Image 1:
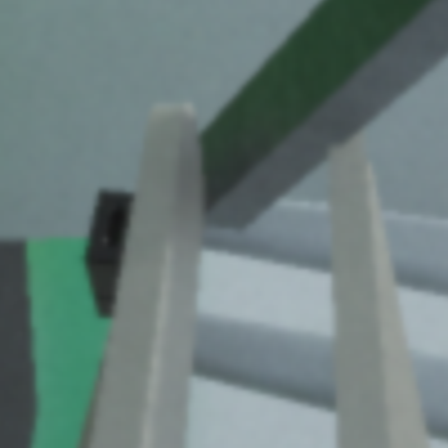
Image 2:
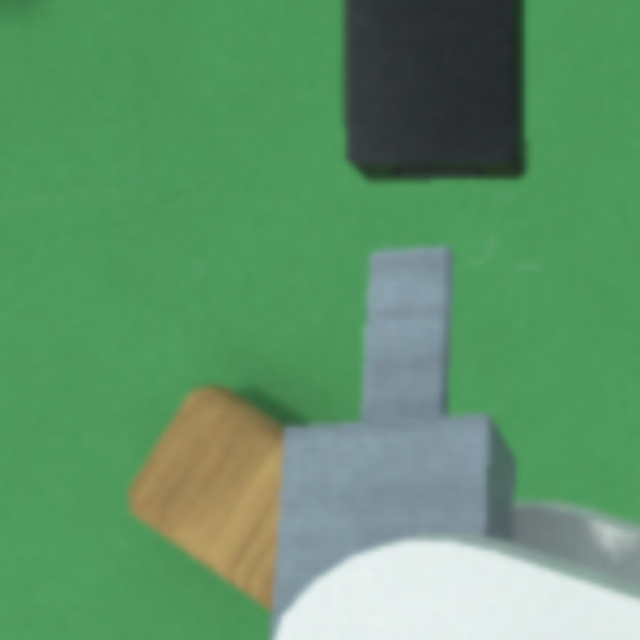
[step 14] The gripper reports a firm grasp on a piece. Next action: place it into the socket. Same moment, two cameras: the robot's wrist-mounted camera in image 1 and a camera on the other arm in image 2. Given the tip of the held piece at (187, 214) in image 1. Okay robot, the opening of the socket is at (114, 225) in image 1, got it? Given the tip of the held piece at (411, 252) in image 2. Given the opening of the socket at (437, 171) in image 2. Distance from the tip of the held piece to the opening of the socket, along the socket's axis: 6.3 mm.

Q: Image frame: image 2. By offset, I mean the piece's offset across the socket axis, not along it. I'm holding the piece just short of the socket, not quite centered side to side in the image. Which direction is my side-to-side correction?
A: Rightward.
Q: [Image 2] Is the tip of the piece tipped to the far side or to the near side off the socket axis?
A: far side
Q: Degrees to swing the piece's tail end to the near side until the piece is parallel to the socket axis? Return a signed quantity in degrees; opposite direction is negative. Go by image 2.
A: -20
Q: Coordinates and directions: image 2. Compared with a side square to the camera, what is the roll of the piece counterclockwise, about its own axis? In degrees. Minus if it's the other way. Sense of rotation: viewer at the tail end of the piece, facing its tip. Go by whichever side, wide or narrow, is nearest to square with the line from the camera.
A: +17
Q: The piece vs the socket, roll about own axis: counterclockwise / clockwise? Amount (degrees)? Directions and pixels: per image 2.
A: counterclockwise, 8 deg
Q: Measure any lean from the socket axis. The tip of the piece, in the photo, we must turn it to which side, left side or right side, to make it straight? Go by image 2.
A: left
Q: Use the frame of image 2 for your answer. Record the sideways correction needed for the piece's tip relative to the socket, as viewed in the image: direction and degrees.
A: Left, 3°
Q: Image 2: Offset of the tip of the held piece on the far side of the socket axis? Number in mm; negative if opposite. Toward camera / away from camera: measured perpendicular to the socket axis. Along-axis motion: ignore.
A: -9.5
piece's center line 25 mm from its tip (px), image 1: (262, 141)
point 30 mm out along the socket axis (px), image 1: (96, 122)
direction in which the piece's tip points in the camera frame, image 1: [-0.44, 0.50, 0.75]
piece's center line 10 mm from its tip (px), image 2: (403, 413)
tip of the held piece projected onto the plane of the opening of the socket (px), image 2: (410, 139)
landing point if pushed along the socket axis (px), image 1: (187, 233)
